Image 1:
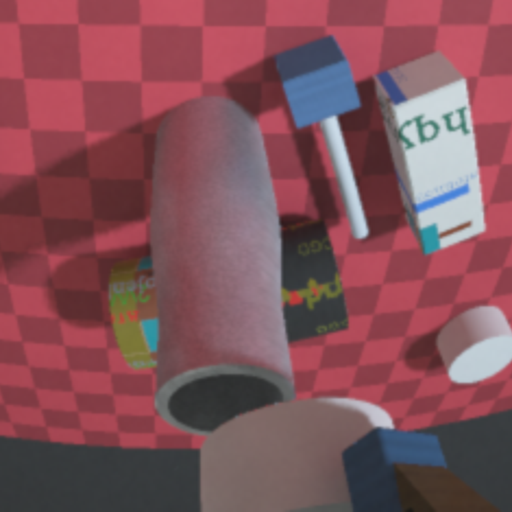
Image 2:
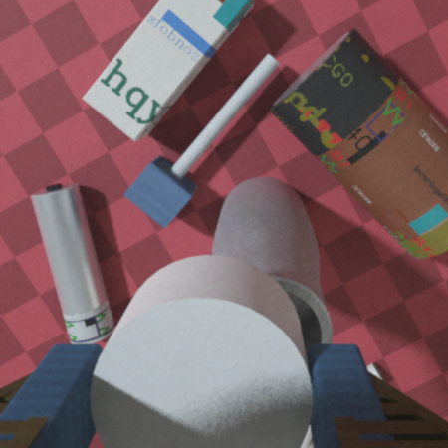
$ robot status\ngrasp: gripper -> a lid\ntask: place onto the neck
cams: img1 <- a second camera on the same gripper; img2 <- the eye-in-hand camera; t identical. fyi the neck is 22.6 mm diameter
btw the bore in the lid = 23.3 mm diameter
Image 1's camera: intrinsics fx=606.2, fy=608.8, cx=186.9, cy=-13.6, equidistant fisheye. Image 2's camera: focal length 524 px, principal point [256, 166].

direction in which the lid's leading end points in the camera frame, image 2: [0.00, -0.16, 0.99]
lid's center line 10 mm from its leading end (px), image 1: [306, 505]
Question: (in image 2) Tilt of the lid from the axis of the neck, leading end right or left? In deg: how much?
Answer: 0°
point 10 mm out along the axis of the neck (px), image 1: [228, 457]
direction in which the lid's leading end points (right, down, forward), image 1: [0.00, -0.31, 0.95]
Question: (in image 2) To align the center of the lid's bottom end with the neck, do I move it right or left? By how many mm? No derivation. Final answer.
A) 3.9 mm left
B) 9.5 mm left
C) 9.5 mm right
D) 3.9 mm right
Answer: C
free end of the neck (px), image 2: [269, 337]
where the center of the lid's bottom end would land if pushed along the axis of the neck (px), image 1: [287, 385]
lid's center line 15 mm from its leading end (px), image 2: [202, 398]
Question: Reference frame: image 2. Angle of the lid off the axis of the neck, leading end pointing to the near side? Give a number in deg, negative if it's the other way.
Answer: 0
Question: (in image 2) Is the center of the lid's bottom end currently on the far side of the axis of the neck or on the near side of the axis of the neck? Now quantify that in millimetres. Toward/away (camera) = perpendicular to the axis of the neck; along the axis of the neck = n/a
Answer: near side, 5.1 mm
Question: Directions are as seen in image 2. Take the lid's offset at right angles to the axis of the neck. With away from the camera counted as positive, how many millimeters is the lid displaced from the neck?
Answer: -5.1 mm
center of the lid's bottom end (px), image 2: [212, 340]
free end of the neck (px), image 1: [225, 405]
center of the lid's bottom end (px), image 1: [297, 446]
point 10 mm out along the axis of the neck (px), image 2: [271, 368]
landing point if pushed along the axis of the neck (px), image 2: [217, 307]
